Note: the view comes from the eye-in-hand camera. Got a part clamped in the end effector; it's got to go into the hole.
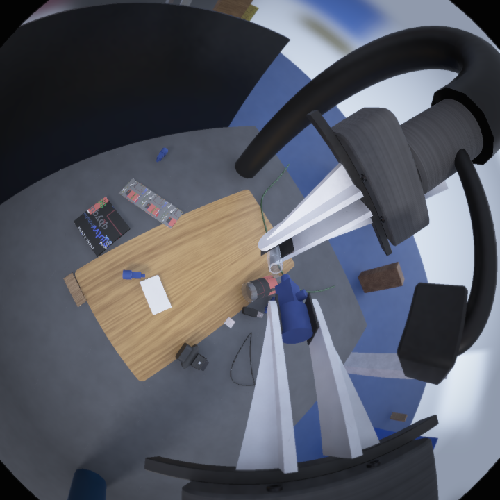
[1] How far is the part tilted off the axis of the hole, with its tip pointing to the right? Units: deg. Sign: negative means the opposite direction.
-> -1
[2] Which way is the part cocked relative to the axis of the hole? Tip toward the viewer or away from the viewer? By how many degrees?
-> Toward, 4 degrees
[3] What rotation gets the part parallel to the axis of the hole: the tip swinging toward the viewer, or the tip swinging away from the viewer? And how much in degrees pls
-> Away, 4 degrees
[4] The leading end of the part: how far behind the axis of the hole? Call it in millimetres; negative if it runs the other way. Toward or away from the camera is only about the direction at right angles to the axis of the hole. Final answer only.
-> 0
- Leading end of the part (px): (285, 277)
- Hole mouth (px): (275, 268)
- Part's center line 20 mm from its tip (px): (290, 302)
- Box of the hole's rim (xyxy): [270, 264, 280, 272]
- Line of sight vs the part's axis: 46 degrees
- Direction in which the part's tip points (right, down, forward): [-0.02, -0.62, 0.78]
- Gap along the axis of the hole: 10 mm
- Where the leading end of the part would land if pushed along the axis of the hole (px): (283, 267)
